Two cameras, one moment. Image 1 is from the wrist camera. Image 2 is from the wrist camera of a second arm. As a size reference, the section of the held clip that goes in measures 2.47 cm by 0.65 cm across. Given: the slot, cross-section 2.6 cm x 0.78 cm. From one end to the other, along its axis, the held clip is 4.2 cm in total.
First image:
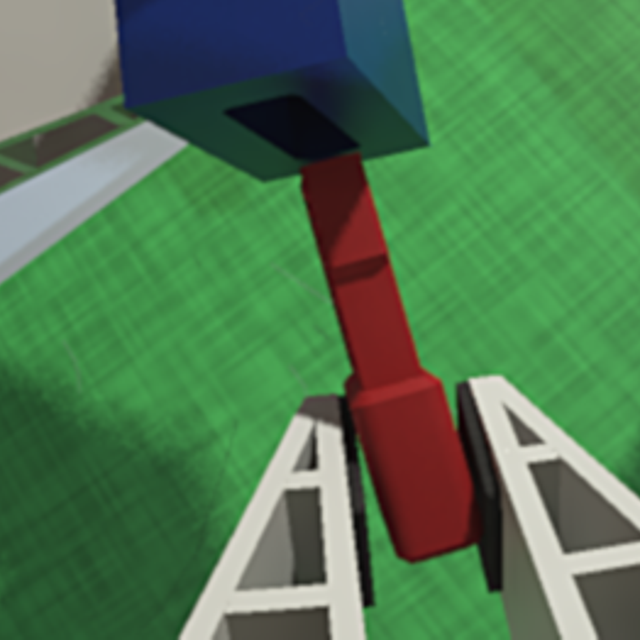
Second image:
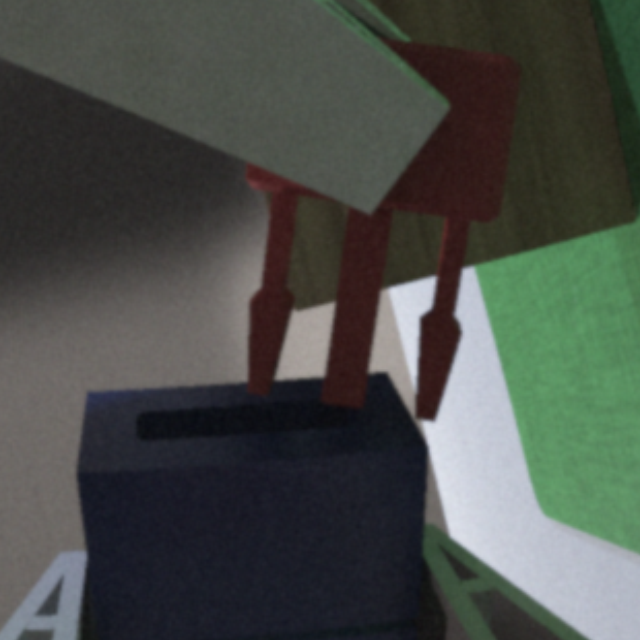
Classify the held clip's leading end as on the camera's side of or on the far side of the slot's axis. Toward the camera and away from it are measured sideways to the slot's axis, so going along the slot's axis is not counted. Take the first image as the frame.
Far side

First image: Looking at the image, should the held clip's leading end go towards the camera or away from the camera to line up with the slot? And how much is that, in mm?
11 mm towards

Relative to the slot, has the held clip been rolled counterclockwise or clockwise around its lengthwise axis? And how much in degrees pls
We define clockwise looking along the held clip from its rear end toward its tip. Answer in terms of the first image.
15° clockwise

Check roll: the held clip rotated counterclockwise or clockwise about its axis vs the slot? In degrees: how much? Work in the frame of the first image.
15° clockwise

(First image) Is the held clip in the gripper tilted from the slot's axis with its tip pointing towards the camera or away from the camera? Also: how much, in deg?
8° towards

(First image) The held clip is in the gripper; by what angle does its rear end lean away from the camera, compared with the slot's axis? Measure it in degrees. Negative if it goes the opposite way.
8

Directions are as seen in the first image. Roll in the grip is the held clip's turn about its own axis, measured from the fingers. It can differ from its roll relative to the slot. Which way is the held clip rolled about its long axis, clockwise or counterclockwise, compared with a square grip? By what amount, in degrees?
1° clockwise

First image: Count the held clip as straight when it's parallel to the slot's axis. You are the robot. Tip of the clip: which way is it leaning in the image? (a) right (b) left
b

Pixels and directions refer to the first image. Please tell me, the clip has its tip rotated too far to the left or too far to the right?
Too far to the left.

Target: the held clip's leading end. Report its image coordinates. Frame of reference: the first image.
(327, 170)

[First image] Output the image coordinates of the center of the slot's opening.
(298, 131)

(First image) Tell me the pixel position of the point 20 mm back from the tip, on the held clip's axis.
(375, 342)

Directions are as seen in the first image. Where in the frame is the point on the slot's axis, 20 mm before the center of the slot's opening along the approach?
(329, 323)

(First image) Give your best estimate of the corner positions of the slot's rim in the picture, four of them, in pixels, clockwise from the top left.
(217, 110), (296, 91), (364, 147), (298, 162)

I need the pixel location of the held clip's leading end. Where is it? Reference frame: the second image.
(343, 398)

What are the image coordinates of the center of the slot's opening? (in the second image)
(246, 419)

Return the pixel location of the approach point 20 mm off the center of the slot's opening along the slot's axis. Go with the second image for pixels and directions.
(240, 258)

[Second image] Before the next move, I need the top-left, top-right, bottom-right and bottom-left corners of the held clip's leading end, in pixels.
(255, 375), (434, 403), (436, 422), (246, 392)

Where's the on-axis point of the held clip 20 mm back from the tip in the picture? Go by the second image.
(367, 234)

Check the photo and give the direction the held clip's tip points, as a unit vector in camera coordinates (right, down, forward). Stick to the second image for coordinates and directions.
[-0.12, 0.98, 0.19]

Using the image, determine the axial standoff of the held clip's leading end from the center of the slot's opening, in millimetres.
2

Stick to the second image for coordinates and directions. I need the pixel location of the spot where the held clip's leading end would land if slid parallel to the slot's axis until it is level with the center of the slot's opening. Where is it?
(343, 413)

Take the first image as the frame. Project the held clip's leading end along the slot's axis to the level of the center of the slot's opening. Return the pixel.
(324, 153)

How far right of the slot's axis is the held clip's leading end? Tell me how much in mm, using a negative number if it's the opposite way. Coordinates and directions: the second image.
12

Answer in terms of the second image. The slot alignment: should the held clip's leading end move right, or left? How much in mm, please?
12 mm left
